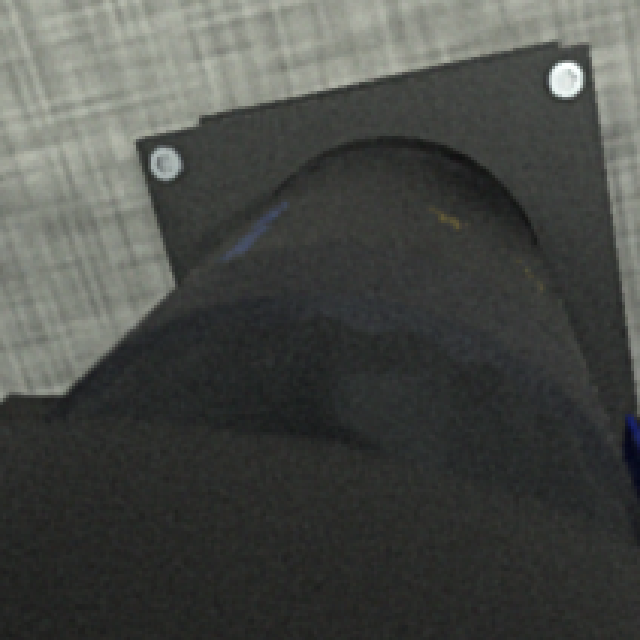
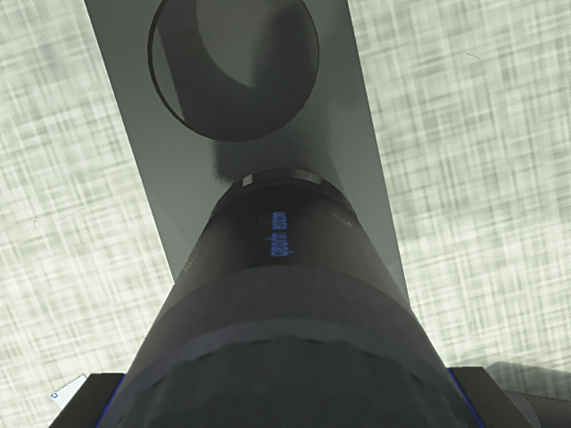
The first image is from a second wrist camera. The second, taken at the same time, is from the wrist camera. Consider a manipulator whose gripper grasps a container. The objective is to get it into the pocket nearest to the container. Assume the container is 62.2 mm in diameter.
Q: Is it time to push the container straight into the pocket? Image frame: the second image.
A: Yes. It's lined up and straight, so slide it straight in.
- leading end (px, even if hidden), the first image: [390, 309]
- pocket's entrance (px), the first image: [393, 292]
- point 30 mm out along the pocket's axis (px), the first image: [386, 329]
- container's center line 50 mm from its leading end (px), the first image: [374, 387]
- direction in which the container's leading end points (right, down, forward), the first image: [0.02, -0.37, 0.93]
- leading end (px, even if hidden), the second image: [283, 258]
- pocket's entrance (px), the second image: [283, 246]
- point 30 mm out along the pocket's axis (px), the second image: [283, 271]
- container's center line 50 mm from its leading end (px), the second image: [284, 314]
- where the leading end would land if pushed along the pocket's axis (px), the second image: [282, 246]
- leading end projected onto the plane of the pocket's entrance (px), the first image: [394, 292]
